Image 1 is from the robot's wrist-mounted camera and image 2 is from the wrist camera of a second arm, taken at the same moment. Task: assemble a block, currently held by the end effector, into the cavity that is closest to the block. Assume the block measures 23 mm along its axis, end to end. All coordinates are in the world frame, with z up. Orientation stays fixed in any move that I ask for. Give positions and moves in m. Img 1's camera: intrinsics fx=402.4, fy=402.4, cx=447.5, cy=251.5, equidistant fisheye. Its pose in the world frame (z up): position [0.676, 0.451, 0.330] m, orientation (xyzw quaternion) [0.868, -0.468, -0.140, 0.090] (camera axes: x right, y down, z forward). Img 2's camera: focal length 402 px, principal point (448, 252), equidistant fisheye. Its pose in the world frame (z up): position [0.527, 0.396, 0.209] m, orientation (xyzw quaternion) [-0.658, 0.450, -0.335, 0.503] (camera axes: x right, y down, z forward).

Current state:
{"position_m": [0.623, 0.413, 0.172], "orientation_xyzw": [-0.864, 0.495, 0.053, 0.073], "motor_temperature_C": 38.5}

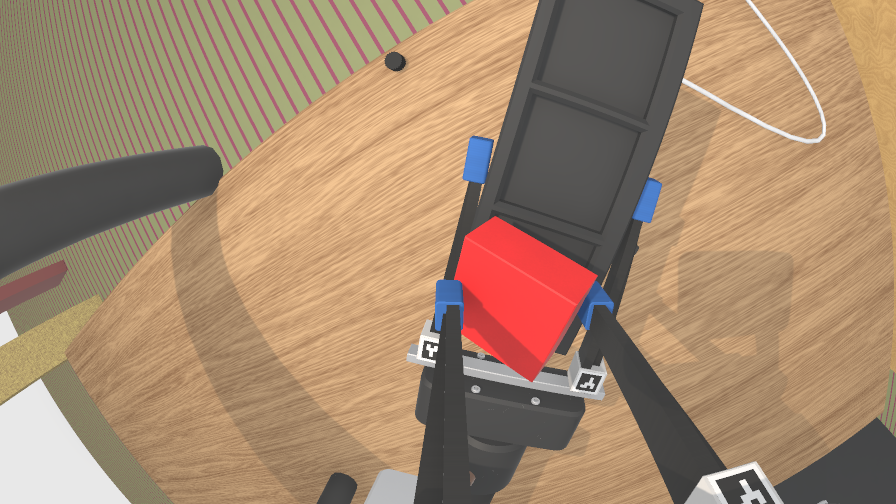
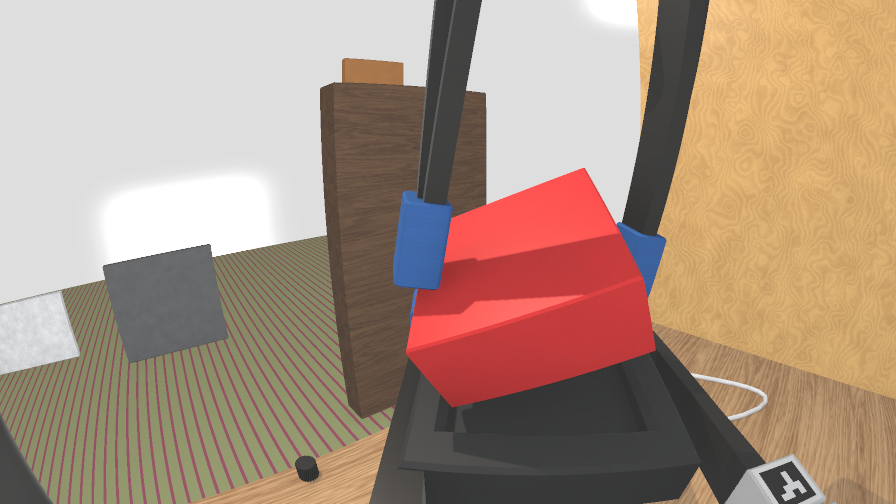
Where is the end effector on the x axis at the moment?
0.623

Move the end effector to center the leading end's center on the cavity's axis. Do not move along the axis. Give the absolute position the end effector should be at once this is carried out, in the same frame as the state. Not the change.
[0.621, 0.410, 0.172]
